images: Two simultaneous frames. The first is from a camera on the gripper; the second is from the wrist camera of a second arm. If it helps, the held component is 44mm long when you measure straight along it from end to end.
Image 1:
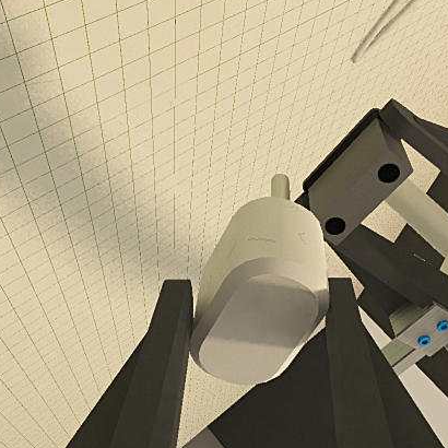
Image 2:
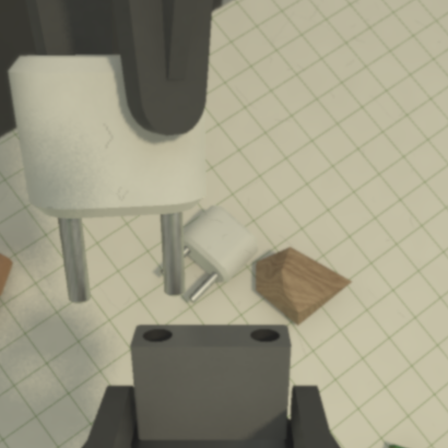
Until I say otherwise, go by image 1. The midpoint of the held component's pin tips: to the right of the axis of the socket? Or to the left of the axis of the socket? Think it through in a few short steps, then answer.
Tip at [262, 211], socket at [361, 200]
Gap along the axis ≈ 0.2 mm
Pushed straight in, it lands at [262, 210]
Its miss has a component of 99.4 px to the left
Scale that way ≈ 4.09 px/mm
Offset = 99.4 / 4.09 = 24.3 mm
Answer: left
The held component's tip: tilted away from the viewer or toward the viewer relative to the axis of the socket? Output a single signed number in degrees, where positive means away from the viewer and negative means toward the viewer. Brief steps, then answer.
Tip at [262, 211]
30 mm back along its center line: [259, 287]
If it were straight, that would be at [259, 288]
The difference has a component of 0.7 px toward the viewer
At about 3.88 px/mm, that's 0.7 / 3.88 = 0.2 mm
Its tail end leans asin(0.2 / 30) = 0° that way
Answer: 0
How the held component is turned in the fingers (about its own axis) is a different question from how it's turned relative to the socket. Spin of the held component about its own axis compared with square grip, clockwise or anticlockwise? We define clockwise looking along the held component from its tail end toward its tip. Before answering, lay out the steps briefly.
Across its tip, its midline runs from [254, 207] to [269, 214]
Square in the fingers, that would run from [253, 211] to [270, 211]
So it's rolled about 28° clockwise
Answer: clockwise
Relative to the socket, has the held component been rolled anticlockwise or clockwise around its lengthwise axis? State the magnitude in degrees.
11° anticlockwise
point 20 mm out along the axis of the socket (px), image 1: [372, 247]
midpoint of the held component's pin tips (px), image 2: [128, 296]
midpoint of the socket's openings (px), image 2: [211, 335]
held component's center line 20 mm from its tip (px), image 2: [119, 197]
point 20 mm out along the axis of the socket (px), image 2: [209, 224]
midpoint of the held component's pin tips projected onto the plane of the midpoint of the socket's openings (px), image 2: [128, 297]
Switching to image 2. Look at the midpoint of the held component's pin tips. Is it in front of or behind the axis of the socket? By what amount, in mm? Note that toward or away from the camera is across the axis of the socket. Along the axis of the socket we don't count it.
18.9 mm behind
